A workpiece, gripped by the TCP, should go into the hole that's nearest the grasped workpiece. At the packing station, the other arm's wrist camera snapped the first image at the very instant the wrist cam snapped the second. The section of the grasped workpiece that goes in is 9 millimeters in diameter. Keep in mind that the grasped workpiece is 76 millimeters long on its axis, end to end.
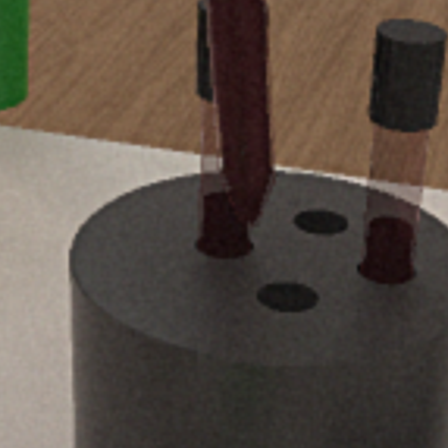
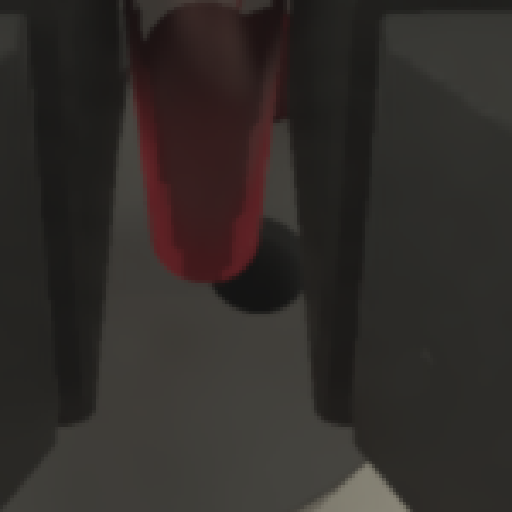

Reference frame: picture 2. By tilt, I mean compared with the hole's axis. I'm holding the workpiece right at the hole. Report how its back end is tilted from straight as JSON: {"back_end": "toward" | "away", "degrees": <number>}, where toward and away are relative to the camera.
{"back_end": "toward", "degrees": 5}
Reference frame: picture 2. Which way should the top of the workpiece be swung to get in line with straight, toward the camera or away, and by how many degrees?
Away from the camera, 5°
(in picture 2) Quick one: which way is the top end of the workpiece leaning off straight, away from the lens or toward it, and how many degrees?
Toward the lens, 5°
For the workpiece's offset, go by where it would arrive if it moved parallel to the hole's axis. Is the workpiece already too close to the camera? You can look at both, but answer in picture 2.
Yes
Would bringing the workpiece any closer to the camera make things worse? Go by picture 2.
Yes
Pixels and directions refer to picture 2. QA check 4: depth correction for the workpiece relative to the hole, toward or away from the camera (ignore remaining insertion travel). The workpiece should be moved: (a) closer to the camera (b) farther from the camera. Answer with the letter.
b
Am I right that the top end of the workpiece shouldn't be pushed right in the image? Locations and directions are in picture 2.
No
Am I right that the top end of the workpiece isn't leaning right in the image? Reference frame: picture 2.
Yes
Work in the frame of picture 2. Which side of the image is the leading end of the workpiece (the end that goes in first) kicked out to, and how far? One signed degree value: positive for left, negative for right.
-5°
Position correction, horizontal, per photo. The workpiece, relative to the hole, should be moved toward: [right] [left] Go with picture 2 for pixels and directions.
Right
